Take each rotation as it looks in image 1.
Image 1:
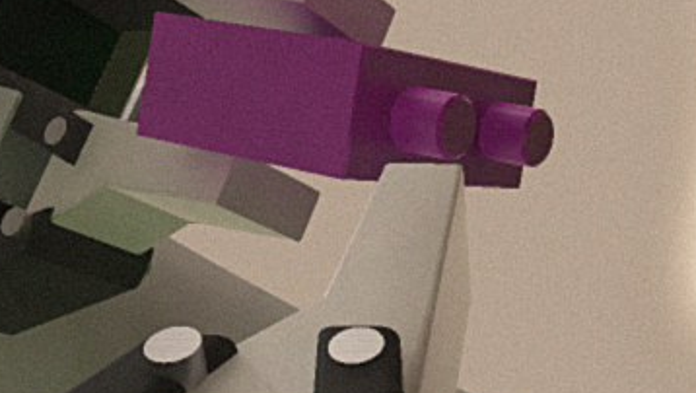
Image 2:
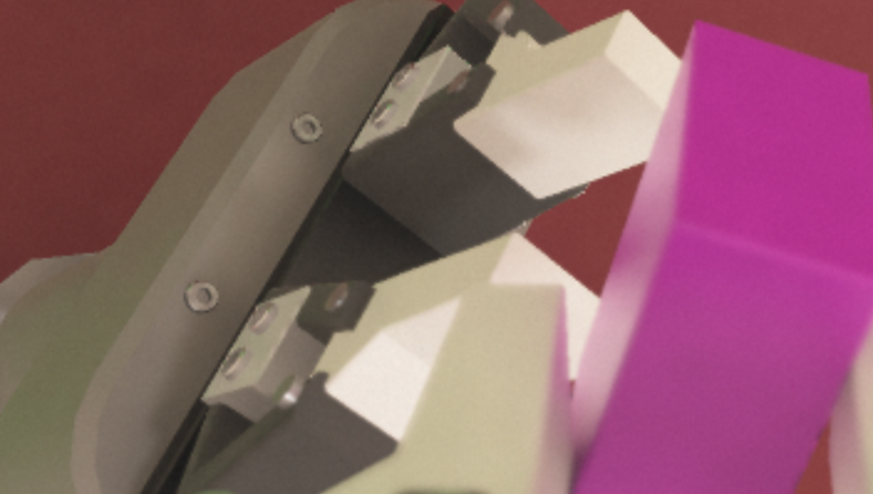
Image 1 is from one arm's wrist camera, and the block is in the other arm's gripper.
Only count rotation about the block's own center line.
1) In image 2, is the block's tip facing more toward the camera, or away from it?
Away

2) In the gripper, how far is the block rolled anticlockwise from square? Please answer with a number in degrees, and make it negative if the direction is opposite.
17

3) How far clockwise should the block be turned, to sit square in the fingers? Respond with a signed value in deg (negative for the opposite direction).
17
